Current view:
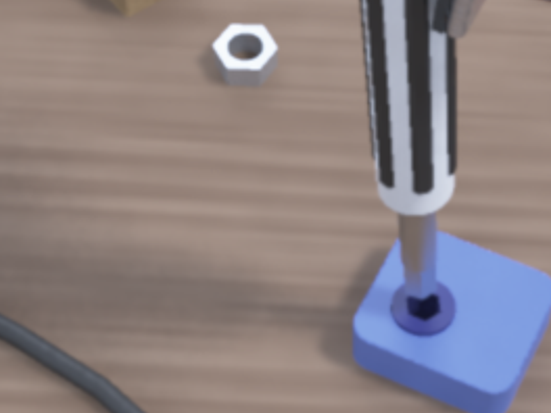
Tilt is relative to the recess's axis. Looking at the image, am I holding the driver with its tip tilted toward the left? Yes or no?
No

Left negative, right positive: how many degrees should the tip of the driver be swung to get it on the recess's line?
-5°

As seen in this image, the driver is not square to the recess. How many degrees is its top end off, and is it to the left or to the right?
5 degrees, to the left

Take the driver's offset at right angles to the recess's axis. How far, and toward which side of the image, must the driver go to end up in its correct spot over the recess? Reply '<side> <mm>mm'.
right 1.1mm

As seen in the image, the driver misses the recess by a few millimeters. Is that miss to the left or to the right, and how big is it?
To the left, 1.1 mm
